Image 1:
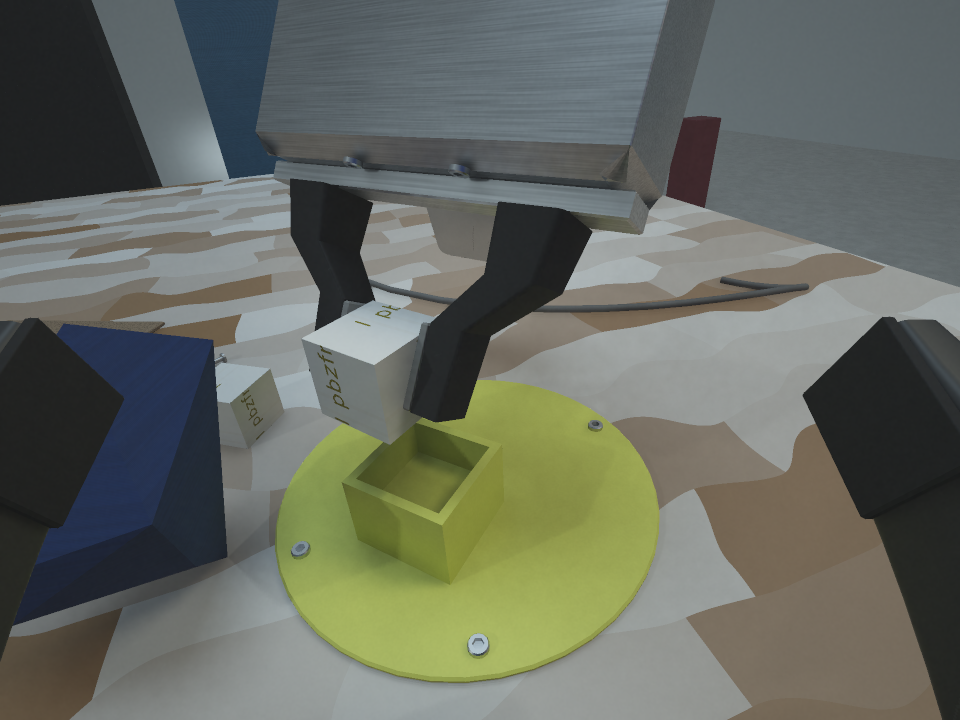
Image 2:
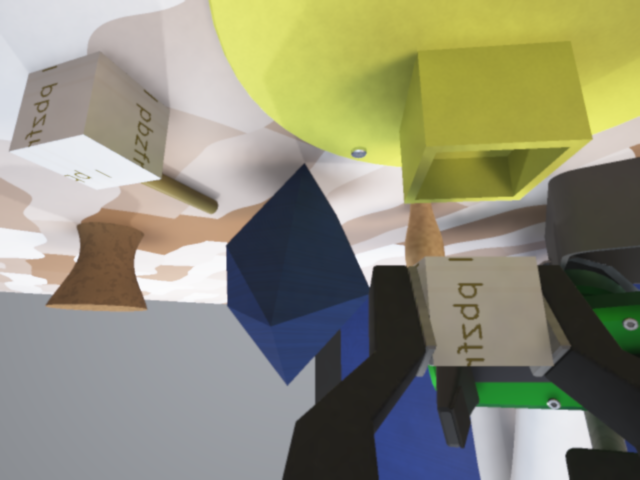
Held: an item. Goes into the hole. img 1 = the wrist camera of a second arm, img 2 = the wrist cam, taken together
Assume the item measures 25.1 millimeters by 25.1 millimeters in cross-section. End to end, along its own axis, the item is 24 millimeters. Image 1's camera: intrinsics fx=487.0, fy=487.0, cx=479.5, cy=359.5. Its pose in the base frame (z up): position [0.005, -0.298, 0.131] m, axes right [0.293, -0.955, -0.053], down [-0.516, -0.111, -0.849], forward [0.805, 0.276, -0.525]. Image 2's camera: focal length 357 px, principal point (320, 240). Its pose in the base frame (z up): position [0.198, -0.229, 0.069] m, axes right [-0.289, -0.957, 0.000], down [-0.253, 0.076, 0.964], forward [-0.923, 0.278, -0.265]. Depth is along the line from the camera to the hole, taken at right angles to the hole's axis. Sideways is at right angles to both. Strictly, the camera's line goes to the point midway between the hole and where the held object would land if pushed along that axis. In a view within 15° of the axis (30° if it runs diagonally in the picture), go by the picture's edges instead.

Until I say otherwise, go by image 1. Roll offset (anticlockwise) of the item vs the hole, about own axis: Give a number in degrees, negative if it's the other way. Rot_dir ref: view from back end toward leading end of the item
-5.0
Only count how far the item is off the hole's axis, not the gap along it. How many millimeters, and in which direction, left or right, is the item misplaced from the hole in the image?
7.6 mm, left
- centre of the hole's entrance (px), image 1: (424, 462)
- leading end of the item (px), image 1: (387, 403)
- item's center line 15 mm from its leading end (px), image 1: (378, 357)
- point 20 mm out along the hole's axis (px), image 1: (416, 410)
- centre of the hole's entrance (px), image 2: (480, 177)
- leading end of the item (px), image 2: (459, 266)
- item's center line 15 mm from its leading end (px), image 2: (465, 326)
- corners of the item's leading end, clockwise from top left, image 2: (400, 275), (425, 256), (535, 256), (486, 275)
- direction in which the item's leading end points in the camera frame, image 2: [0.00, -0.96, 0.26]
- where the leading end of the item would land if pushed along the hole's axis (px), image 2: (450, 184)
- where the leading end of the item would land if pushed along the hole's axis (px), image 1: (399, 464)
